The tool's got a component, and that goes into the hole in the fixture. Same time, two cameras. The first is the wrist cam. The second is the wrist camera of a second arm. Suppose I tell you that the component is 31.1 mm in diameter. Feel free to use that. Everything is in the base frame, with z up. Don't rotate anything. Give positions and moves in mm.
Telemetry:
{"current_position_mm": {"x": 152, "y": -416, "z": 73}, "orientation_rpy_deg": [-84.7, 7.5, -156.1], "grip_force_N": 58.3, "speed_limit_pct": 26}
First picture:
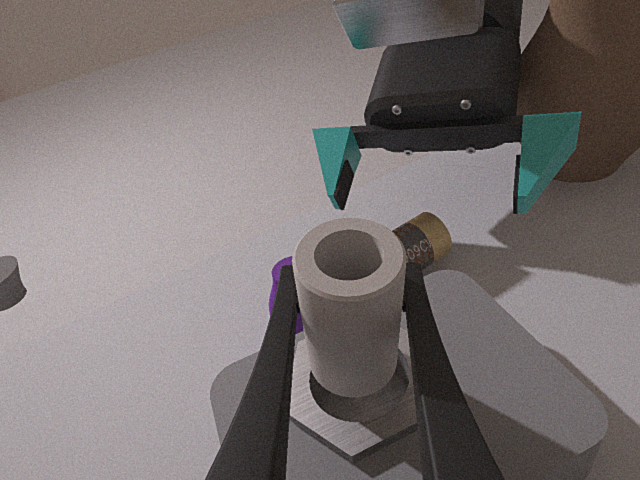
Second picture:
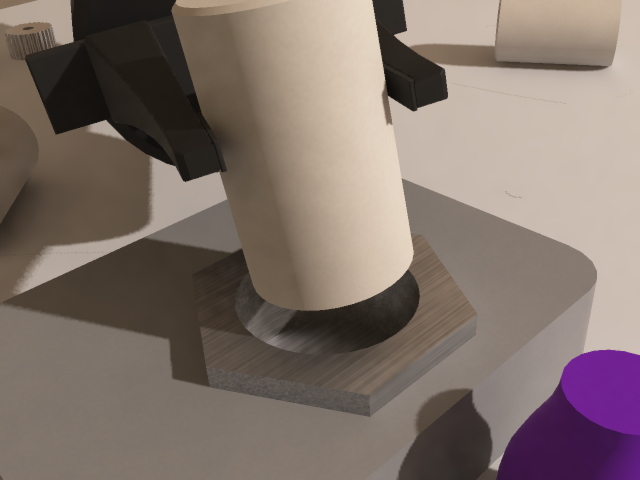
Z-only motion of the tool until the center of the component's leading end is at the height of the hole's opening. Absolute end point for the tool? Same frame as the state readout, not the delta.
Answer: {"x": 152, "y": -416, "z": 64}
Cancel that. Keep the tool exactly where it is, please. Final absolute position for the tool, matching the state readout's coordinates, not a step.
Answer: {"x": 152, "y": -416, "z": 73}
